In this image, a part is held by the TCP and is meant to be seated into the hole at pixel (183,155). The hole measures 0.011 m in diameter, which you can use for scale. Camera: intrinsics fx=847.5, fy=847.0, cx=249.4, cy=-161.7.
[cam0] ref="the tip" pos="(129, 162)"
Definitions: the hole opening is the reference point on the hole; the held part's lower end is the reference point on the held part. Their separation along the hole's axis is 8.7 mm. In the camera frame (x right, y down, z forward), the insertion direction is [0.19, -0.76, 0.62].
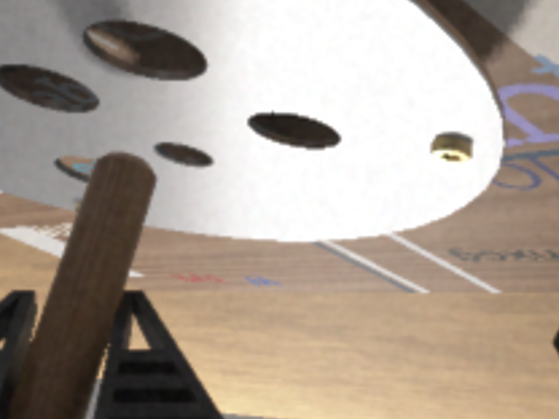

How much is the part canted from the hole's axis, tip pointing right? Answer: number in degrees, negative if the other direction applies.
2
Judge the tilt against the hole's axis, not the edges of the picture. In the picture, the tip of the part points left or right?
right
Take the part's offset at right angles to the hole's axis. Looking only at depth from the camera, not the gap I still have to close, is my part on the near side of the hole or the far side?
It's on the near side.
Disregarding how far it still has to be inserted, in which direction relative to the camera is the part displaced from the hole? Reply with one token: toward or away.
toward
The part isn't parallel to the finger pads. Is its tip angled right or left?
Right
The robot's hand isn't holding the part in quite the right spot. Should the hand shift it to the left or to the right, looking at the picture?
It should shift it to the right.
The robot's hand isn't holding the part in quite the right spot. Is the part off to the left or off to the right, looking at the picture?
It's off to the left.
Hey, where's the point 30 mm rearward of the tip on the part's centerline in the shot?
(59, 375)
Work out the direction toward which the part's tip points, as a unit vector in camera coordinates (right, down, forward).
[0.22, -0.71, 0.67]
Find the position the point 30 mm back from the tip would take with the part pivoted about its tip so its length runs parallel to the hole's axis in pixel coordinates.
(67, 380)
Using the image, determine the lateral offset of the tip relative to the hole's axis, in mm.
19.7 mm
